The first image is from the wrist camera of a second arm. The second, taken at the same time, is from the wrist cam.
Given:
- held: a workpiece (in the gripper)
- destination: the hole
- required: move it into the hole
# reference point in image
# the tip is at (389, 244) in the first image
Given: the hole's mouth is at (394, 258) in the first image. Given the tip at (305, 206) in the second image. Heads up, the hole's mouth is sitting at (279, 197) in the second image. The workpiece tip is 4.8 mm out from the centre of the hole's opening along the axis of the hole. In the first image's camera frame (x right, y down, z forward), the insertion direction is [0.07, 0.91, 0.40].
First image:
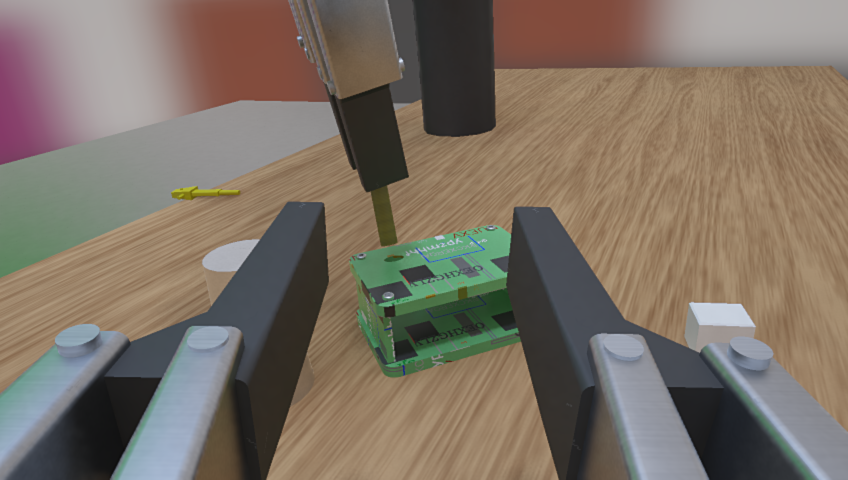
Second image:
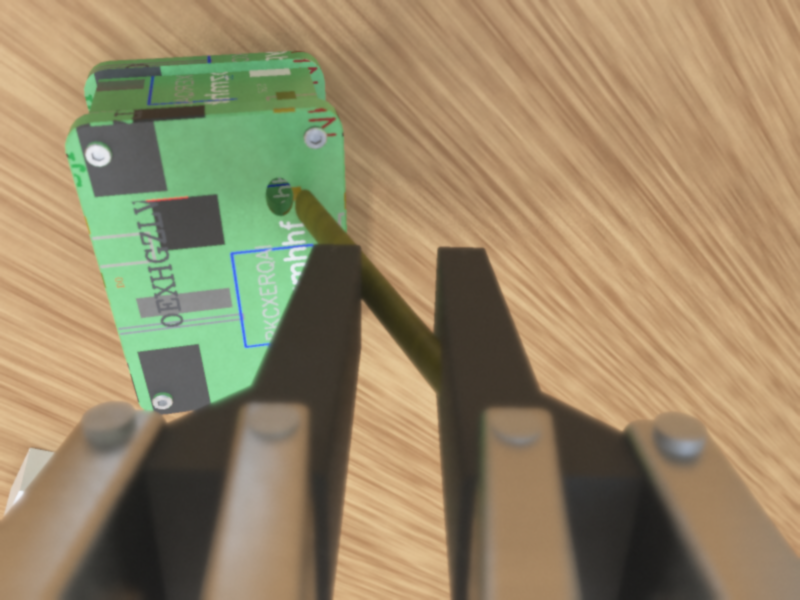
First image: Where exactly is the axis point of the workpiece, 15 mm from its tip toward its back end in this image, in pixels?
(382, 210)
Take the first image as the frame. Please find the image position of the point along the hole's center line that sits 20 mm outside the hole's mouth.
(389, 214)
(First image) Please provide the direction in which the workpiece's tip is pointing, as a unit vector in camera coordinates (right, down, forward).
[0.17, 0.97, 0.17]
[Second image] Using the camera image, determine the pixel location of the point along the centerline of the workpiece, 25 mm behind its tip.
(360, 272)
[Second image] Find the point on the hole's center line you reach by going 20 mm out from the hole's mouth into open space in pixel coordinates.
(289, 253)
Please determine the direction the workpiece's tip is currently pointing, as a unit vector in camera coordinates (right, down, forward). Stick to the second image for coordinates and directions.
[-0.47, -0.53, 0.71]
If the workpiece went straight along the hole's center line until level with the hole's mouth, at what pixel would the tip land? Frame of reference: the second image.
(302, 194)
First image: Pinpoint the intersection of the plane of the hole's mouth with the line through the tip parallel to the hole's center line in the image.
(390, 254)
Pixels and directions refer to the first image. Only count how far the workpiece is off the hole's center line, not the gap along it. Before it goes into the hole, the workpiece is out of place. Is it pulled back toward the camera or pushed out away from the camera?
Pushed out
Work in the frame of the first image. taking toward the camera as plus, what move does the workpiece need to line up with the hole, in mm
+4.3 mm
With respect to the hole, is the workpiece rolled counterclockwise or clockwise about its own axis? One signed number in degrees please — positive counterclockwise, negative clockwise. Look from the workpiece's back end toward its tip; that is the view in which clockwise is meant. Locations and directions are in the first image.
4
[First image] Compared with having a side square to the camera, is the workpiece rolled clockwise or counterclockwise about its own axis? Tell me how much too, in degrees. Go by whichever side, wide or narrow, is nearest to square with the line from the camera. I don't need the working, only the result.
18 degrees counterclockwise
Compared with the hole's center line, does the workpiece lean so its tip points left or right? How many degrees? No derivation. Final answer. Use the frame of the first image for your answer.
5 degrees right
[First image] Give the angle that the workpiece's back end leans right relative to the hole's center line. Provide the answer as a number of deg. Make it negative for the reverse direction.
-5
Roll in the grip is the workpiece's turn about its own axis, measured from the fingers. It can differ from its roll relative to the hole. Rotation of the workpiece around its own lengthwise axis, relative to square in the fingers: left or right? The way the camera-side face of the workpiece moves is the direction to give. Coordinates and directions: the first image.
right
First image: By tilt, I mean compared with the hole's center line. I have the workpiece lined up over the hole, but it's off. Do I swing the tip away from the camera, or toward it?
Away from the camera.
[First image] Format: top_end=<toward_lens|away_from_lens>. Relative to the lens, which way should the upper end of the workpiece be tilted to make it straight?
top_end=toward_lens
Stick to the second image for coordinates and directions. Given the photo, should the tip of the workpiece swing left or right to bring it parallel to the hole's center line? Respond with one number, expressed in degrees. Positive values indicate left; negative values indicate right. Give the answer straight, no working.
-15
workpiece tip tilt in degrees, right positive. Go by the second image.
-15
